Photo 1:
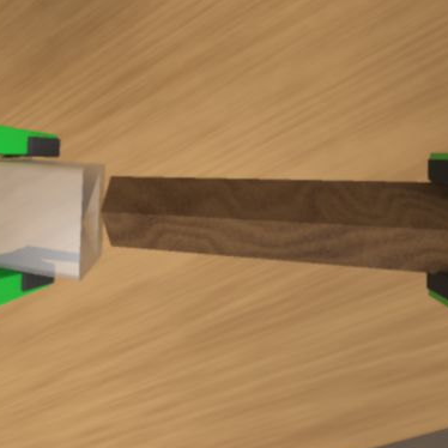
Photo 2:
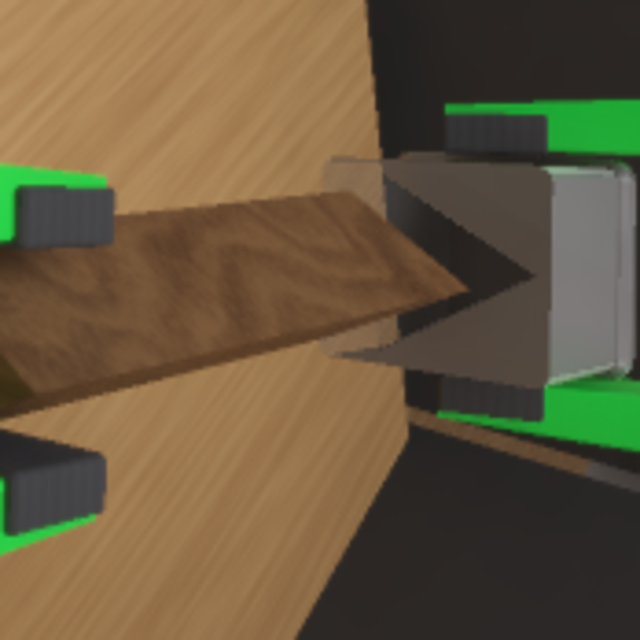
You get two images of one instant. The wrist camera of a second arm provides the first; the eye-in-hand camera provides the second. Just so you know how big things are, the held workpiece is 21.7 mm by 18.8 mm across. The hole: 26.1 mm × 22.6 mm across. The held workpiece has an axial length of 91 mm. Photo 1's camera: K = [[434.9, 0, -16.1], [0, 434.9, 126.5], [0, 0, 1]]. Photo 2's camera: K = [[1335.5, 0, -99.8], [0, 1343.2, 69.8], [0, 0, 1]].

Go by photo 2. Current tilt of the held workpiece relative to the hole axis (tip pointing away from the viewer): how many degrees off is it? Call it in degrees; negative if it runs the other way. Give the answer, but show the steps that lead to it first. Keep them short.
If it were straight, the held workpiece would be seen about 26° from end-on
It's seen about 28° from end-on
Its rear end leans 28 - 26 = 2° away from the viewer, so its tip points toward the viewer
Answer: -2
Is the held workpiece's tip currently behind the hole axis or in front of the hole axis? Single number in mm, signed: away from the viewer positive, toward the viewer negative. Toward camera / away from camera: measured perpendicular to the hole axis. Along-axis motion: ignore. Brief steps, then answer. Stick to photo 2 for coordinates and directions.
Photo 2: tip at [383, 271], hole at [428, 265]
Photo 1: tip at [107, 211], hole at [93, 216]
Let g be the gap along the axis, d the offset away from photo 2's camera, and s the offset downward in photo 2
s ≈ 0.3 mm
In photo 2 it looks 6.1 mm out along the axis: 0.42 g + 0.91 d = 6.1
In photo 1 it looks 3.9 mm out along the axis: 0.98 g + 0.17 d - 0.06 s = 3.9
Solving: g = 3.1 mm, d = 5.3 mm
Answer: 5.3
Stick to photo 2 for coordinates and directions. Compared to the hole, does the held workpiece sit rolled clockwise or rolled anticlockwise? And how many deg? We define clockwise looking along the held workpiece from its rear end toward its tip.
6 degrees clockwise
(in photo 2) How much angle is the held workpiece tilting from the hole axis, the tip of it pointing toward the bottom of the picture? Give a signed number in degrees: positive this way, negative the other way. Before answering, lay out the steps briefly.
Tip at [383, 271]
50 mm back along its center line: [184, 311]
If it were straight, that would be at [186, 287]
The difference has a component of 23.2 px toward the bottom of the picture
At about 8.58 px/mm, that's 23.2 / 8.58 = 2.7 mm
Its rear end leans asin(2.7 / 50) = 3° that way, so its tip points toward the top of the picture
Answer: -3
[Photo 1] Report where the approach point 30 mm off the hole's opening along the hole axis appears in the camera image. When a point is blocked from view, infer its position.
[208, 229]
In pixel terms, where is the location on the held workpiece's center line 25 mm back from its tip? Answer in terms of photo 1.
[200, 215]
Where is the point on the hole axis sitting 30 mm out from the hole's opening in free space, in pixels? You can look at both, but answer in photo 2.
[323, 274]
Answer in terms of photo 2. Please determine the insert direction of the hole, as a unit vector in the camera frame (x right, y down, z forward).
[0.72, 0.07, 0.69]
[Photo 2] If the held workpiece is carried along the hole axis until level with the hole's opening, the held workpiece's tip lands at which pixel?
[393, 270]
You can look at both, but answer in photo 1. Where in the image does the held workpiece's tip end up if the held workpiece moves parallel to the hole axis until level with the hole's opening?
[97, 210]
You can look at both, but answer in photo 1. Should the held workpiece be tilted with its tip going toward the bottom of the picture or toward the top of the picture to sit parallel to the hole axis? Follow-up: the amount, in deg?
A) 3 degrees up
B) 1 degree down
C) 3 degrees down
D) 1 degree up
A
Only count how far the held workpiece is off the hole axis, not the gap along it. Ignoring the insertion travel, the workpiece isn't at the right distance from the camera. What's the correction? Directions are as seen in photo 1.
Bring it closer to the camera.
